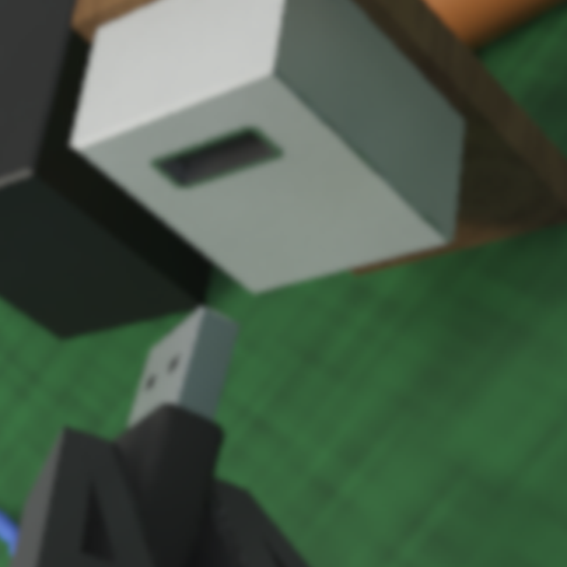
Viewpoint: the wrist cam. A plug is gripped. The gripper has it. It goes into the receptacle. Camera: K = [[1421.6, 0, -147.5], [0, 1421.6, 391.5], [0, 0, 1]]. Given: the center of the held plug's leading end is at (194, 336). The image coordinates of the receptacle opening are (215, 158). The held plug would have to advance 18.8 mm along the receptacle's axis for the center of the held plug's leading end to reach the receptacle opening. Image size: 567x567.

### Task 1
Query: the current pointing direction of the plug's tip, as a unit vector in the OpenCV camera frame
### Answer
[0.34, -0.84, 0.41]
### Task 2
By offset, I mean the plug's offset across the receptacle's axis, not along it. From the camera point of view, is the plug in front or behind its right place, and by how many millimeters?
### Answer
Behind, 5.4 mm
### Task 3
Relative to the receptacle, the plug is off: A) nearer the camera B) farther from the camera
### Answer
B
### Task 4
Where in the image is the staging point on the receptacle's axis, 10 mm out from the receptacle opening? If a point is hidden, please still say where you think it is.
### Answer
(201, 237)
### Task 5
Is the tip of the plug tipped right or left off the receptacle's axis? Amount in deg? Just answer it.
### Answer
right, 5°
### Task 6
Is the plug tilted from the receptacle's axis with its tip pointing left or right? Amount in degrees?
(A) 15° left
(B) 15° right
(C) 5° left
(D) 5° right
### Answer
D
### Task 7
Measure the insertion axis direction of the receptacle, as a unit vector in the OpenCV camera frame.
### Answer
[0.25, -0.88, 0.40]
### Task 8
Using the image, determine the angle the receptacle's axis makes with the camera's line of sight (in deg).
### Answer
54°
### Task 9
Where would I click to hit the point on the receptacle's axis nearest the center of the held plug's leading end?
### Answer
(188, 309)
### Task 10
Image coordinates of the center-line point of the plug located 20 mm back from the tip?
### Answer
(146, 504)
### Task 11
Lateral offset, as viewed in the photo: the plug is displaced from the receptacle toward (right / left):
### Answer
Right
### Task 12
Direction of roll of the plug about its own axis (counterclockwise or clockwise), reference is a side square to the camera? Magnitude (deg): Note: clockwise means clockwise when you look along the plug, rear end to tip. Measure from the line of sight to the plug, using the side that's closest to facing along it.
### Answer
clockwise, 20°
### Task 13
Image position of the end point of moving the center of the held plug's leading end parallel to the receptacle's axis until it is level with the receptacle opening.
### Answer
(220, 188)
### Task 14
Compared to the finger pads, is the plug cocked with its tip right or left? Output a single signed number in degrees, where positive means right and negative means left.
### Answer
6
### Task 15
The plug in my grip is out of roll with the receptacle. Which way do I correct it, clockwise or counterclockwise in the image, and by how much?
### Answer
Clockwise, by 26°.
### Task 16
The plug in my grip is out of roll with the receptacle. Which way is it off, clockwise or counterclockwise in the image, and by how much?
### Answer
Counterclockwise, by 26°.
